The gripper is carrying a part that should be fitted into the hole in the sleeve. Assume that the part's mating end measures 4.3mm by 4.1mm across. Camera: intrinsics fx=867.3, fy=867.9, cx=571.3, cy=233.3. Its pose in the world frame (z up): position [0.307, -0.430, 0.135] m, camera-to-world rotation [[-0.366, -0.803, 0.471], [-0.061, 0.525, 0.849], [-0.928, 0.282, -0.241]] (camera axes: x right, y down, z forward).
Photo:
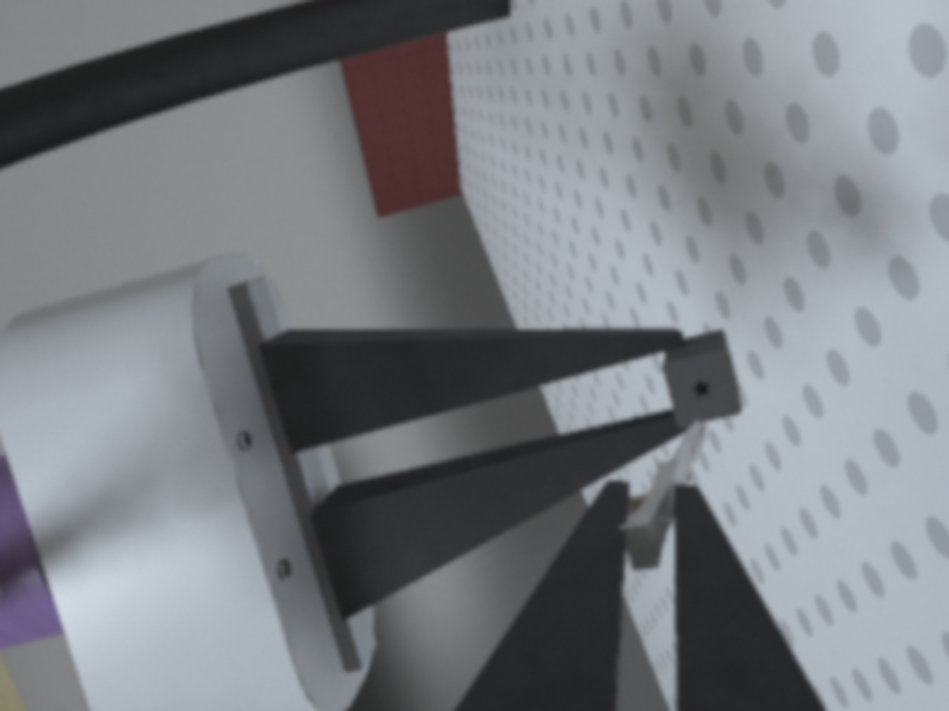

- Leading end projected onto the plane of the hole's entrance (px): x=700, y=393
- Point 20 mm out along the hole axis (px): x=701, y=414

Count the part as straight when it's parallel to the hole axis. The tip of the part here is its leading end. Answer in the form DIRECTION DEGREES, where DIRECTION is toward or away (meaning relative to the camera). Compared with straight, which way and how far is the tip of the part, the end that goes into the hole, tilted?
toward 2
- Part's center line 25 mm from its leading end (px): x=676, y=475

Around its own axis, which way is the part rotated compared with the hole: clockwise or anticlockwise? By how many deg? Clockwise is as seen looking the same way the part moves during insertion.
Can't tell exactly from this view: somewhere between 18 deg clockwise and 16 deg anticlockwise. A closer look or another angle would help.
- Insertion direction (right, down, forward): [0.15, -0.11, 0.98]

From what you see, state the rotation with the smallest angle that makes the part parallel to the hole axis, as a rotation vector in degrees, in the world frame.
[8, -5, -1]
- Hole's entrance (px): x=701, y=389
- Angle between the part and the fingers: 14 deg
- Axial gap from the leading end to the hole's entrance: 26.1 mm

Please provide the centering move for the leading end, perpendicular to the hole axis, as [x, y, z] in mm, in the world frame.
[0.7, -0.8, -0.7]
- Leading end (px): x=699, y=429

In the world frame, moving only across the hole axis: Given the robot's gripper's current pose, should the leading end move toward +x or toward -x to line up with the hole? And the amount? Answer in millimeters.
0.7 mm +x
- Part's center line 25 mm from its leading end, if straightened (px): x=697, y=473

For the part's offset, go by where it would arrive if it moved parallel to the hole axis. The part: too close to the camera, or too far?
Too far

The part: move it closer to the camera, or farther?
Closer
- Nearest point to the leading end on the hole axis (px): x=701, y=423

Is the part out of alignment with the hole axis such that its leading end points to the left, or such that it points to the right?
Right

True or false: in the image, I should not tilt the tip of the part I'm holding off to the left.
False
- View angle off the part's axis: 23 deg
